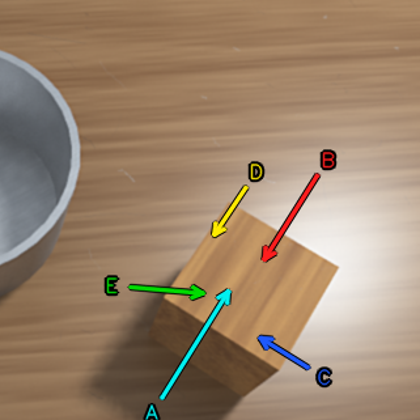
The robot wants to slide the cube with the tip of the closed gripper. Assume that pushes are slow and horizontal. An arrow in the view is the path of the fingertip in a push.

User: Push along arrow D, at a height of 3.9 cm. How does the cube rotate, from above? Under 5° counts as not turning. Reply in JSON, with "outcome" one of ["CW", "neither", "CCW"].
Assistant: {"outcome": "CCW"}

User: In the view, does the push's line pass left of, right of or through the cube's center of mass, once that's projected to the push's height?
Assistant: Left of it

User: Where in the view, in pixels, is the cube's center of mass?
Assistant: (236, 303)
